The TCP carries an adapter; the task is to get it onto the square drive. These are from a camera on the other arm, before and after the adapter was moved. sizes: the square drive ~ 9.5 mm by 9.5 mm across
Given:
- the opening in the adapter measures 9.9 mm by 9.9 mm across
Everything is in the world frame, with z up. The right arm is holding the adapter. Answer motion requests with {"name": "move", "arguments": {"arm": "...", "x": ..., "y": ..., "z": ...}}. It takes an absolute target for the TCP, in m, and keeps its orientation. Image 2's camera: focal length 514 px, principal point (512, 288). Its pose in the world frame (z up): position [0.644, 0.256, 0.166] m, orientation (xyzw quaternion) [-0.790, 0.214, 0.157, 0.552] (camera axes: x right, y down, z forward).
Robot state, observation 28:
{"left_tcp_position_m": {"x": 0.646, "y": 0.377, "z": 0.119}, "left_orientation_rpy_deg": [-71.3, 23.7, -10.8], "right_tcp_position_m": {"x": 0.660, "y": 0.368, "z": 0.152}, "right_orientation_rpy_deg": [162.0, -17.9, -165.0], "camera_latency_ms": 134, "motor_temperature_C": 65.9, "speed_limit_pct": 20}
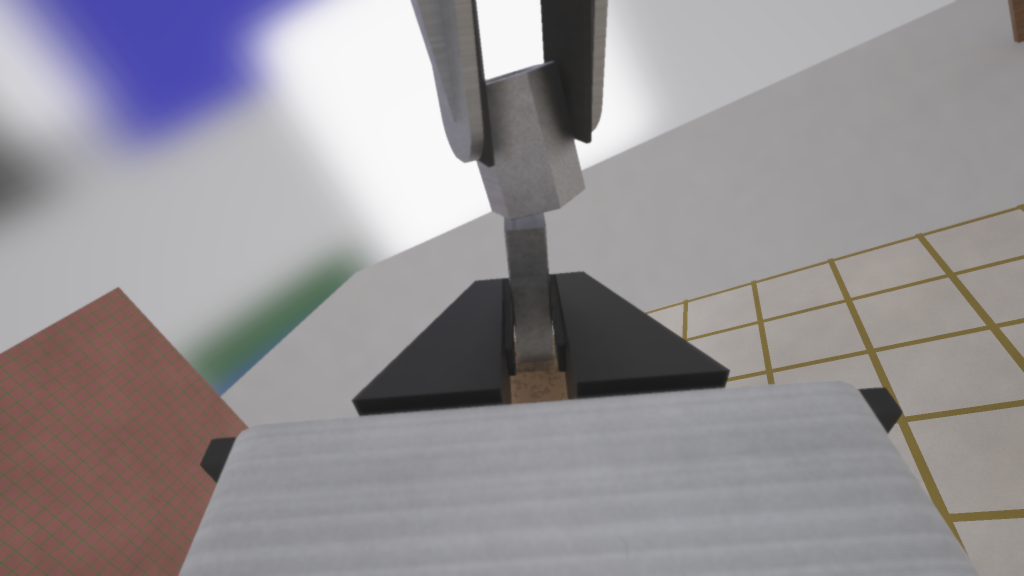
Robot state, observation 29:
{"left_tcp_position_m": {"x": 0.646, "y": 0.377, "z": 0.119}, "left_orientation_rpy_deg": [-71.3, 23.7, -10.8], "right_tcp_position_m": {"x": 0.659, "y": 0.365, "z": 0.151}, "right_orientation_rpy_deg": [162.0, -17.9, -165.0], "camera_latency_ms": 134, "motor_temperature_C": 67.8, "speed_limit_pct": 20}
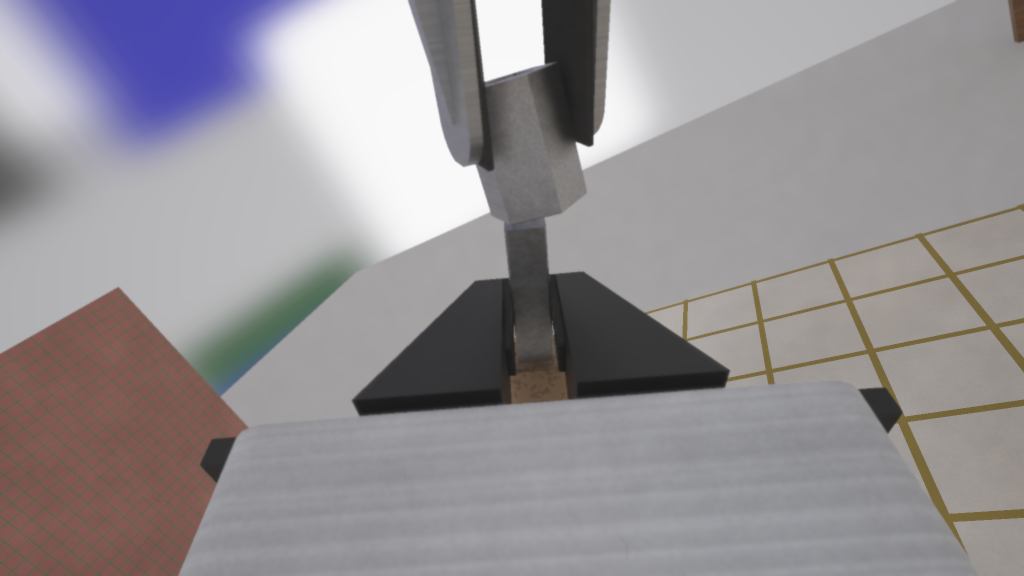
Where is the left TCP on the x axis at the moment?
0.646 m
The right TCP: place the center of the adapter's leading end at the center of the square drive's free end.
{"name": "move", "arguments": {"arm": "right", "x": 0.655, "y": 0.368, "z": 0.149}}
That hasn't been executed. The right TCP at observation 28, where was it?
{"x": 0.660, "y": 0.368, "z": 0.152}
